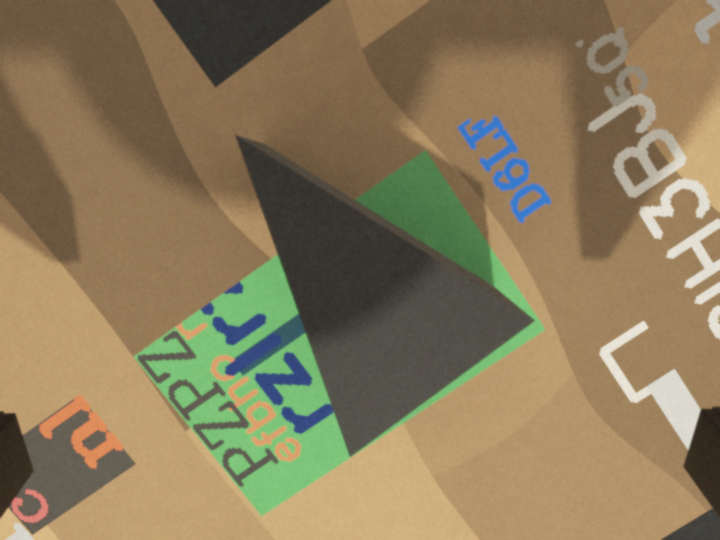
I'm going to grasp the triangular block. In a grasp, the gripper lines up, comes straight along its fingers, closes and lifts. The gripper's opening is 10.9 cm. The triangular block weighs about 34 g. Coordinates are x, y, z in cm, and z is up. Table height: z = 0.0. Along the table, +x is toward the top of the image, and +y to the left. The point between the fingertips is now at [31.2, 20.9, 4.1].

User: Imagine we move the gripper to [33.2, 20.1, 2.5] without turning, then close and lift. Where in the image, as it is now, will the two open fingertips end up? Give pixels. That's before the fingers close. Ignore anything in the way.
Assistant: [108, 301] and [693, 298]

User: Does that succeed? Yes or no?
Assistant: Yes
